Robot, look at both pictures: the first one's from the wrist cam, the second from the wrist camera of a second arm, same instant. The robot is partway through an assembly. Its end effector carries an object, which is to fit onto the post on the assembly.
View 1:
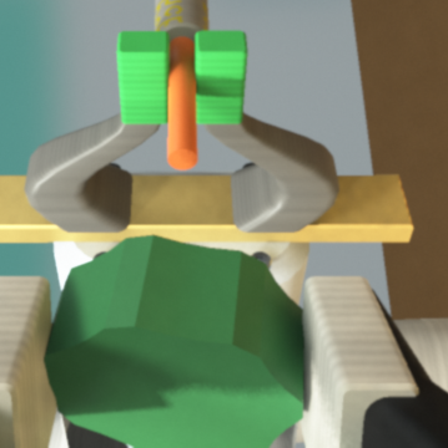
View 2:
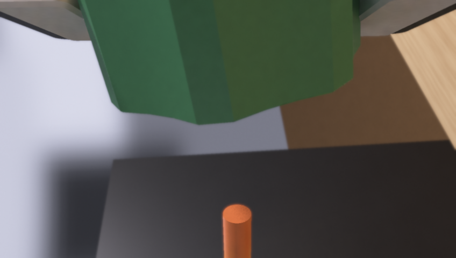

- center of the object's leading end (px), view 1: [182, 309]
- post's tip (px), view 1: [182, 159]
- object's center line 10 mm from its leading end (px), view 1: [172, 373]
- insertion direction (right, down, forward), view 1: [0.00, -0.68, 0.73]
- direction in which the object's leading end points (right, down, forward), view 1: [0.14, -0.67, 0.73]
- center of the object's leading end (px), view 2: [234, 66]
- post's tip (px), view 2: [237, 213]
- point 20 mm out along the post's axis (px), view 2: [235, 111]
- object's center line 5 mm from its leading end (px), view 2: [228, 30]
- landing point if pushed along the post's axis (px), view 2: [236, 220]
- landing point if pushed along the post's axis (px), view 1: [182, 167]

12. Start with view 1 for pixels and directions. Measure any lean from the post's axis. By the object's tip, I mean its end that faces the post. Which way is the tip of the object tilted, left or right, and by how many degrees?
Right, 8 degrees

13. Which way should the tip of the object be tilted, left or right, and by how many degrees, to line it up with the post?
Left, 8 degrees

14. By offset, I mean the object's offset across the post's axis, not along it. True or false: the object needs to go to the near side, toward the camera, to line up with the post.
True

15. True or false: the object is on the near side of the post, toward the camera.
False
